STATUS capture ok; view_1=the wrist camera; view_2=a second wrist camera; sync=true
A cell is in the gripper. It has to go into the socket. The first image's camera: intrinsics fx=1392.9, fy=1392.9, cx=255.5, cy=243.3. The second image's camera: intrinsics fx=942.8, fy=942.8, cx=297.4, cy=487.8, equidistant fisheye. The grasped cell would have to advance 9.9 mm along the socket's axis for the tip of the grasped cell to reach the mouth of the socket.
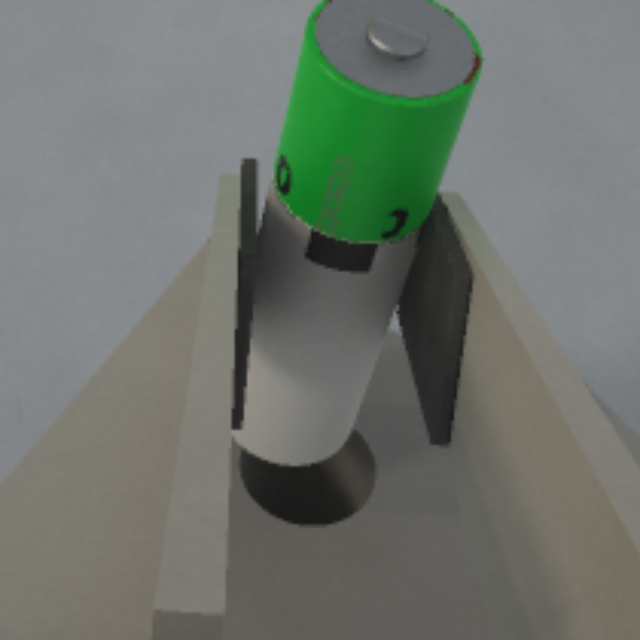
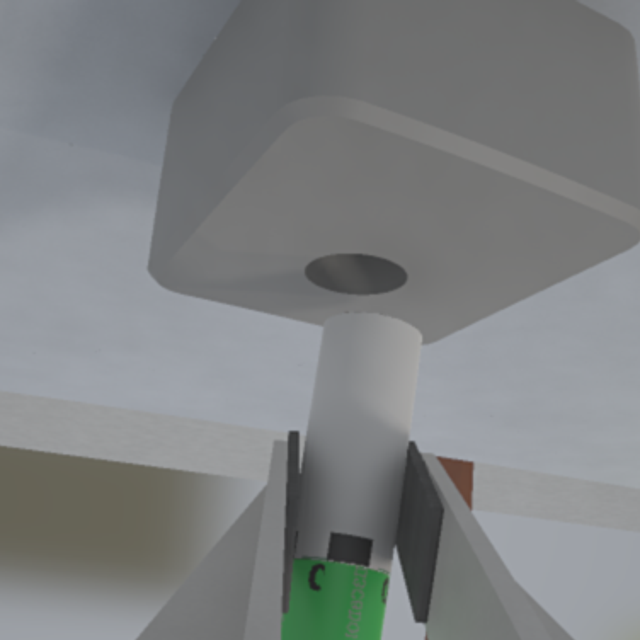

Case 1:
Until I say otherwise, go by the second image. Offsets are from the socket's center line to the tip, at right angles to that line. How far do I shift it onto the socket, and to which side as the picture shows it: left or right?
3.7 mm to the left
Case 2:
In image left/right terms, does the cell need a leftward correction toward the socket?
Yes
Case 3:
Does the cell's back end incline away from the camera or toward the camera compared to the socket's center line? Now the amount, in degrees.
Toward, 1°
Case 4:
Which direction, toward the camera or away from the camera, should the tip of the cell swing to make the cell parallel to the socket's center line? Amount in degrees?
Toward, 1°
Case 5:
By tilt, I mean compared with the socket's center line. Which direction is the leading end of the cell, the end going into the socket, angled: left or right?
right
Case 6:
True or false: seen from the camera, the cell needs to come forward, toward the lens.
True
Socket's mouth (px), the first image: (308, 466)
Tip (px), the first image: (286, 409)
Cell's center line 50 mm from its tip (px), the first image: (364, 146)
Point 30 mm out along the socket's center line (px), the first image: (332, 329)
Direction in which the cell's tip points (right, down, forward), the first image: [-0.15, 0.66, 0.74]
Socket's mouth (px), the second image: (355, 275)
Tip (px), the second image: (373, 330)
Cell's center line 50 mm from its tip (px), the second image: (333, 600)
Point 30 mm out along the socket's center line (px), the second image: (345, 431)
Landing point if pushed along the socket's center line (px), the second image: (375, 281)
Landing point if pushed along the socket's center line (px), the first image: (280, 451)
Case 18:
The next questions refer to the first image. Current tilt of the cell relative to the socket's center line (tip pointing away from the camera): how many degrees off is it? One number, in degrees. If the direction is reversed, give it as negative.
0
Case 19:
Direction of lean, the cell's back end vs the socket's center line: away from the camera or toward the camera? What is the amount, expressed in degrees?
0°
